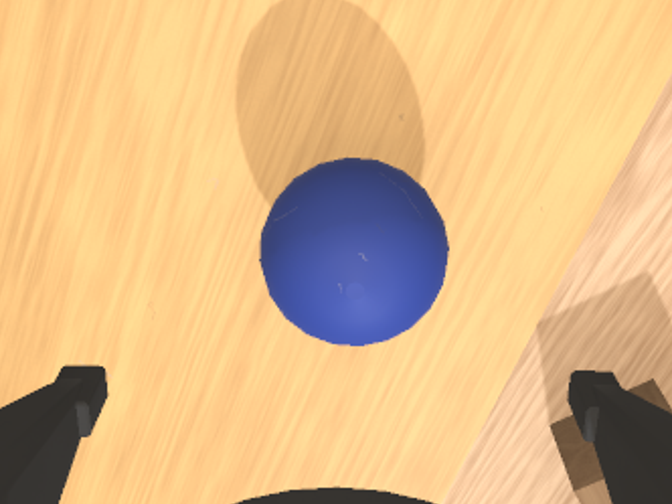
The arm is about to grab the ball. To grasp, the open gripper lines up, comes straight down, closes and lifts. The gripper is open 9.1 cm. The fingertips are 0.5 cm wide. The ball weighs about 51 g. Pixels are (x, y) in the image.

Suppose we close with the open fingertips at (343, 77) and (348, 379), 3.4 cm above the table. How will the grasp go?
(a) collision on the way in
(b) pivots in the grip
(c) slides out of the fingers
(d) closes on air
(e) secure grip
e
